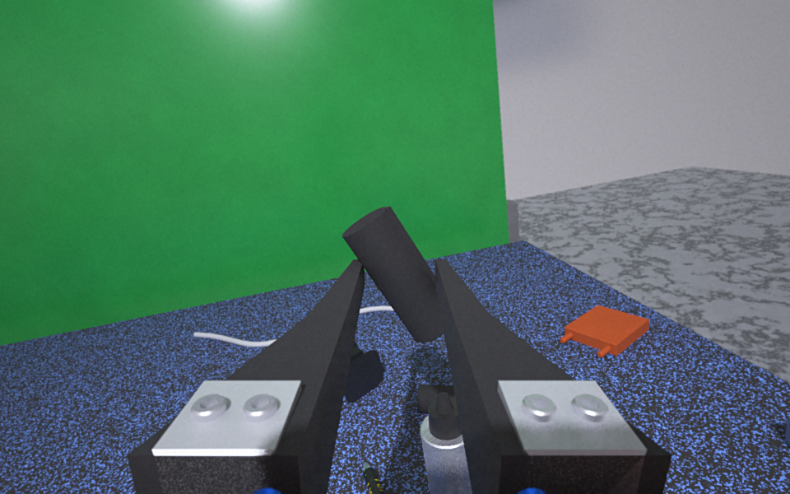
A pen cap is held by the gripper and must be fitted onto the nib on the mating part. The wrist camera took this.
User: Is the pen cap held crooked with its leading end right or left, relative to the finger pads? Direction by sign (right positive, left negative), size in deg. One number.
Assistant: 32
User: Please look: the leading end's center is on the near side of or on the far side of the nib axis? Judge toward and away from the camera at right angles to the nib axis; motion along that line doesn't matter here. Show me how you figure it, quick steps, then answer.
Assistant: Leading end at (434,326), nib at (442,395)
Gap along the axis ≈ 23.0 mm
Pushed straight on, it lands at (441,374)
Its miss has a component of 21.3 px to the far side
Scale that way ≈ 1.5 px/mm
Offset = 21.3 / 1.5 = 14.2 mm
=> far side
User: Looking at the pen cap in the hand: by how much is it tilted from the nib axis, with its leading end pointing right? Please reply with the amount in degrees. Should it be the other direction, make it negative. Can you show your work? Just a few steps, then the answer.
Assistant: Leading end at (434,326)
50 mm back along its center line: (367,227)
If it were straight, that would be at (418,208)
The difference has a component of 53.0 px left
At about 2.66 px/mm, that's 53.0 / 2.66 = 19.9 mm
Its upper end leans asin(19.9 / 50) = 23° that way, so its leading end points right
=> 23
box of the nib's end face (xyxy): [437, 392, 448, 399]
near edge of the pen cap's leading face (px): (436,339)
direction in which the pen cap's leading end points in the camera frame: [0.53, 0.80, 0.28]
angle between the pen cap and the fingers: 88°
